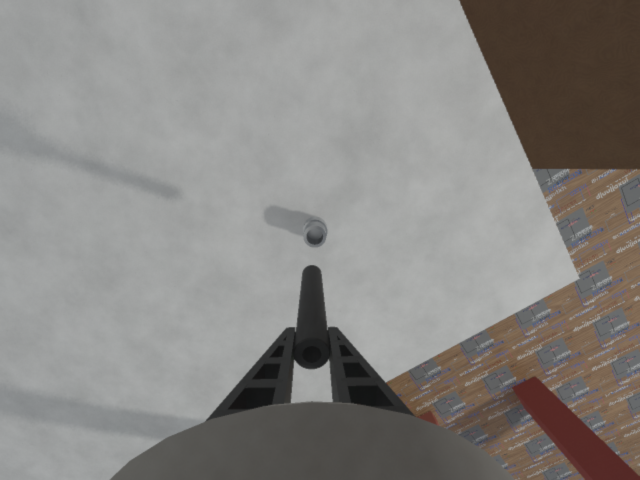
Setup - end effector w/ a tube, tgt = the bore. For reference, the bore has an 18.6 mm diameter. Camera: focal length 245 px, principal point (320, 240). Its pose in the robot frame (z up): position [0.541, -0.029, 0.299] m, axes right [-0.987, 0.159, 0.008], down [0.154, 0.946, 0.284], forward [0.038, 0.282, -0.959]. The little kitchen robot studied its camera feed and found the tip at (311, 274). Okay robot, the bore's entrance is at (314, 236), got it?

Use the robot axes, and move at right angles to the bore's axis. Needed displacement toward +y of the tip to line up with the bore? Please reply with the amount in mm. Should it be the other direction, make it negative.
-6.4

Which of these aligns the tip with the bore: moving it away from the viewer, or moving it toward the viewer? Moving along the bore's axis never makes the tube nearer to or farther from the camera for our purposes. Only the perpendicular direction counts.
toward

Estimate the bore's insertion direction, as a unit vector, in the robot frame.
[0.00, 0.00, -1.00]

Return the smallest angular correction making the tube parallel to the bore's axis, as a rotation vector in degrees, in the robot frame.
[-3, 2, 0]

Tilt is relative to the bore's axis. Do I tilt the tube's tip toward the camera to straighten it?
Yes.
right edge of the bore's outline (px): (323, 237)
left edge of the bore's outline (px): (306, 236)
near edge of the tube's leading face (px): (312, 264)
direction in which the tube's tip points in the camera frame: [-0.03, -0.23, 0.97]
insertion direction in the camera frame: [-0.01, -0.28, 0.96]
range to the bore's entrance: 26.9 cm
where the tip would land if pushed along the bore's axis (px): (313, 242)
